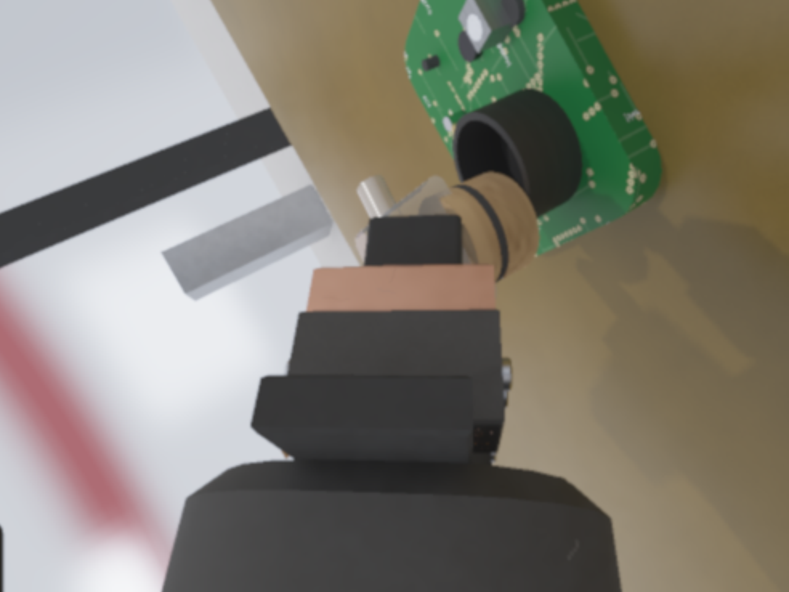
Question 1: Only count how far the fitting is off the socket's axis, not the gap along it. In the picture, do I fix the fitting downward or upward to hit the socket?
Fix it upward in the picture.

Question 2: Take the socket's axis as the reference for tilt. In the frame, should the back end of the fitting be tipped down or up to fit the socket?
down

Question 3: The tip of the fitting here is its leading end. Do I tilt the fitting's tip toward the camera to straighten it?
Yes.

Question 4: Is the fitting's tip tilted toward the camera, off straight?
No.
